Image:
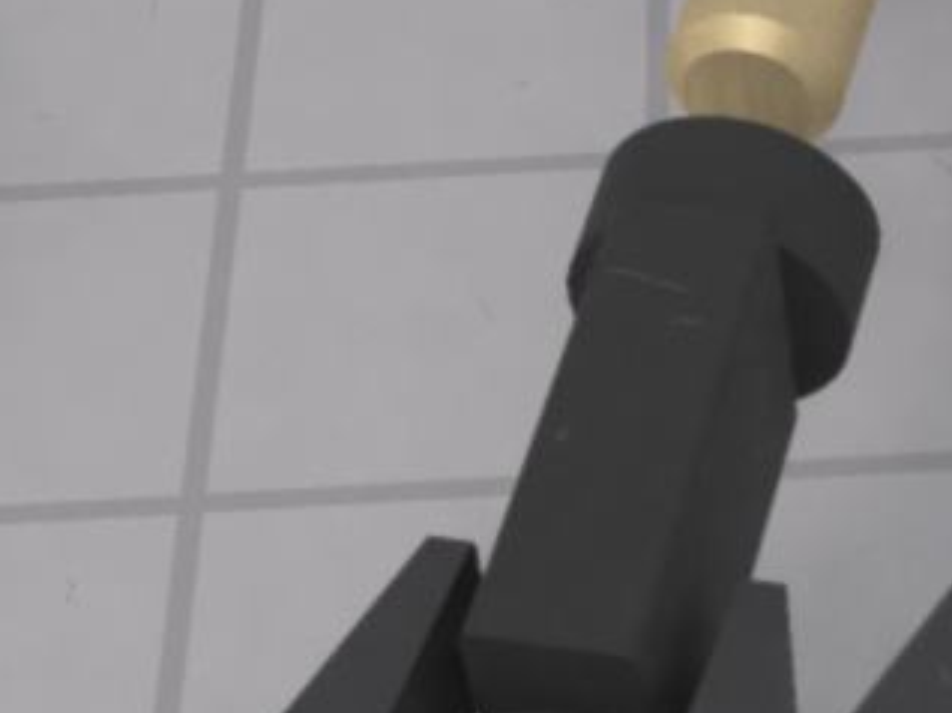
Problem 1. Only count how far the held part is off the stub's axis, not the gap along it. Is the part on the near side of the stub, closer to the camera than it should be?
Yes
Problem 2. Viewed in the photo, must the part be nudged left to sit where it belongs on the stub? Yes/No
Yes
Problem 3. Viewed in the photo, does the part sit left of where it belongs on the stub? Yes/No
No
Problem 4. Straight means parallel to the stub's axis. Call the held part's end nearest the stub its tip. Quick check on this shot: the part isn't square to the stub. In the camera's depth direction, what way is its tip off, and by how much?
Toward the camera, 4°
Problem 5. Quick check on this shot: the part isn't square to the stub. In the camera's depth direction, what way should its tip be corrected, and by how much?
Away from the camera, 4°
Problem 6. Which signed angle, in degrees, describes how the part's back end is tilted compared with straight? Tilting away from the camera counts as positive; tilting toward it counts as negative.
+4°
